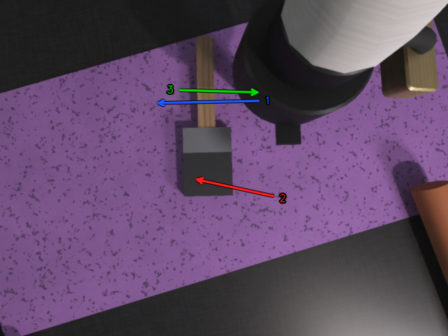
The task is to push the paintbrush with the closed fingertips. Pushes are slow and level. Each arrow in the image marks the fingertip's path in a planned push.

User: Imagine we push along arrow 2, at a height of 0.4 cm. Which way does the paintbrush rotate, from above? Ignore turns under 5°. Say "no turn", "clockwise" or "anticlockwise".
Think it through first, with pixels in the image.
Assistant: The push goes from (273, 196) to (196, 179).
In the image, it goes mostly left.
The center of mass is at (206, 132).
The push's line passes below the center of mass.
Pushing left, below the center of mass, turns it clockwise.
Answer: clockwise
